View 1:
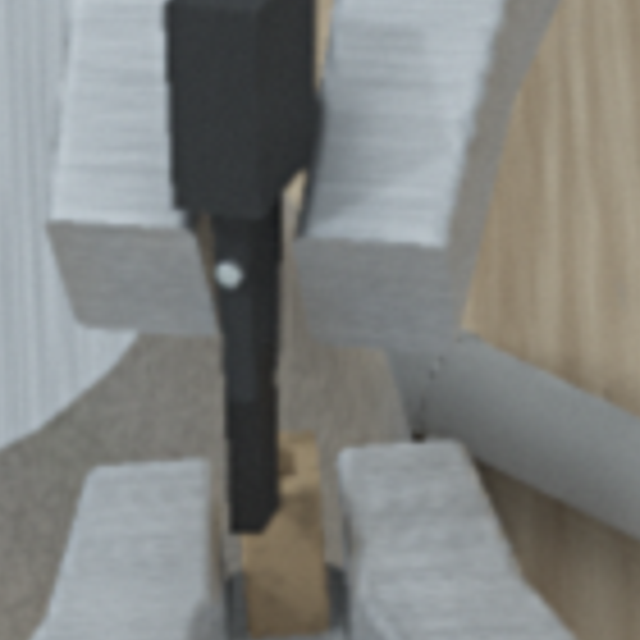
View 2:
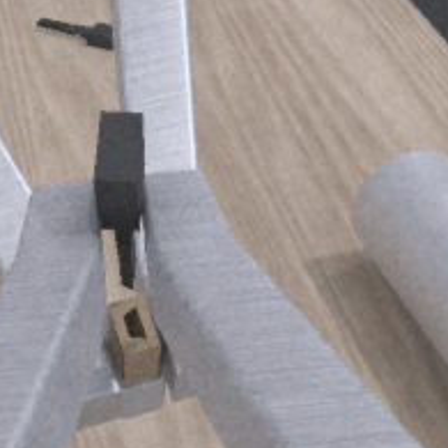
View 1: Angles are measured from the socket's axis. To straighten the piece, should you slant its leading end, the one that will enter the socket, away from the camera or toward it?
toward
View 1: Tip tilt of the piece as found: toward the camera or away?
As found, the tip is tilted 2° away from the camera.
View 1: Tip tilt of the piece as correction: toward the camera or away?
As correction, the tip should be tilted 2° toward the camera.
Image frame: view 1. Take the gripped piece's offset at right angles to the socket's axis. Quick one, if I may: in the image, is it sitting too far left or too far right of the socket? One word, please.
left
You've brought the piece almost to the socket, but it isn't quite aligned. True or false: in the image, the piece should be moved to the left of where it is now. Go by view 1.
False
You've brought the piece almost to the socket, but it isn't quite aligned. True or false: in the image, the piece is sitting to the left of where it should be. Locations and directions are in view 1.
True
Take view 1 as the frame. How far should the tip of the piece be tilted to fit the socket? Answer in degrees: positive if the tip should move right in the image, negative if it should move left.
+2°
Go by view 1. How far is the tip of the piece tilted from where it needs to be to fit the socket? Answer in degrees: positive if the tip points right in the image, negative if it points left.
-2°
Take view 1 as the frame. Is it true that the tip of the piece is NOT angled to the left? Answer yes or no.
no
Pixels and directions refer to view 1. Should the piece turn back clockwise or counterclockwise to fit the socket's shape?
counterclockwise
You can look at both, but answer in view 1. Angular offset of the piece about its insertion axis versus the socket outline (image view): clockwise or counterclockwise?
clockwise
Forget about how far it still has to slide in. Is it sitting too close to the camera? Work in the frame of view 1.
Yes
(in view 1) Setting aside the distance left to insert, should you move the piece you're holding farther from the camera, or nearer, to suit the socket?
Farther
